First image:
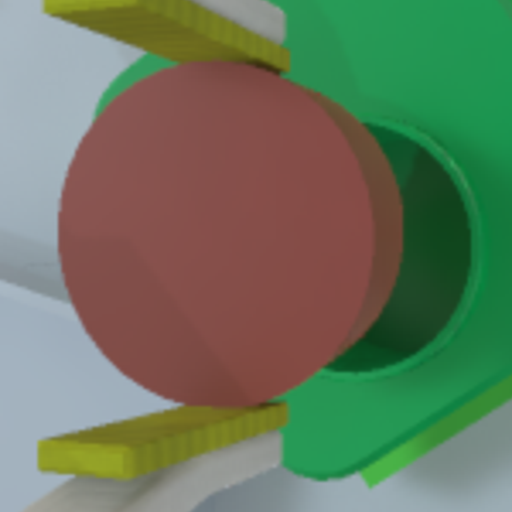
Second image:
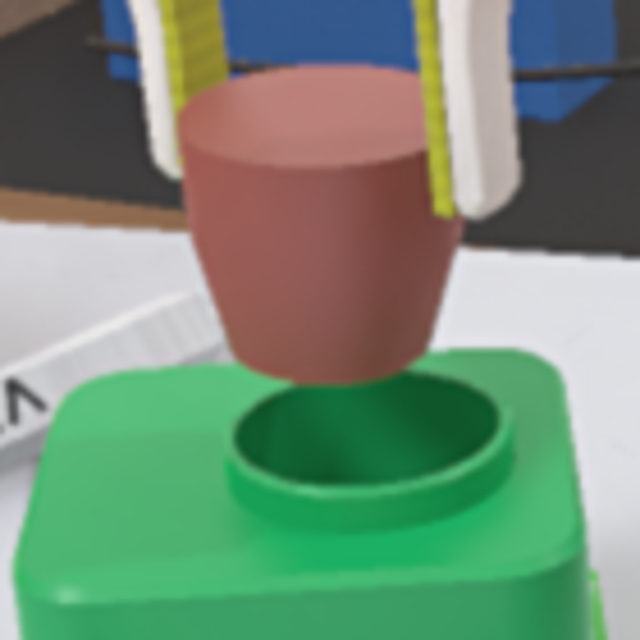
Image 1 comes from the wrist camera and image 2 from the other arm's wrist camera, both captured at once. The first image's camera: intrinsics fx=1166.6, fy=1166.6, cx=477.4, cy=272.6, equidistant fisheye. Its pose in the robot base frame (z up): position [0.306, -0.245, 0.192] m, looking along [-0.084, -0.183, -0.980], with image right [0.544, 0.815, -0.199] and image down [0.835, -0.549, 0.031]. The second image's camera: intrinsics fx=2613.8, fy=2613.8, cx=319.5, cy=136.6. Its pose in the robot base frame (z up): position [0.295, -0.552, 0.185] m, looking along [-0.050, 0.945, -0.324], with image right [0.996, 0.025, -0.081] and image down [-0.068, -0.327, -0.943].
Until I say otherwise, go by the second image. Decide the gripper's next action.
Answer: Swing the held item's tail end 3° left, pivoting on its leading end. Shift the held item 3 mm right. Then slide it straight in.
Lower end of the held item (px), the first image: (305, 223)
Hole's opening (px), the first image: (348, 247)
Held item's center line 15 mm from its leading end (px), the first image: (255, 229)
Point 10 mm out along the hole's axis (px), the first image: (321, 248)
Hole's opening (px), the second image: (366, 426)
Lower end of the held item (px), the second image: (330, 339)
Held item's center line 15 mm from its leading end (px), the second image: (325, 216)
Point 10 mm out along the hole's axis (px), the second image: (360, 345)
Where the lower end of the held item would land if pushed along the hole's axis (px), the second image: (338, 427)
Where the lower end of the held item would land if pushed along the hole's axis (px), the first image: (335, 224)
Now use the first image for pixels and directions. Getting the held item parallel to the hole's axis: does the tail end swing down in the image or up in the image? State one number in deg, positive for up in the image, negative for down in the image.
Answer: 3
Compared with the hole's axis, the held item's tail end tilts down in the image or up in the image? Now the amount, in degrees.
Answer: 3° down
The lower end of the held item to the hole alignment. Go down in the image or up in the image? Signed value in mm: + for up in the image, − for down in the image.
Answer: -3
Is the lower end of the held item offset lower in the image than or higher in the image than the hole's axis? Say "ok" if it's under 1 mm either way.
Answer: Higher
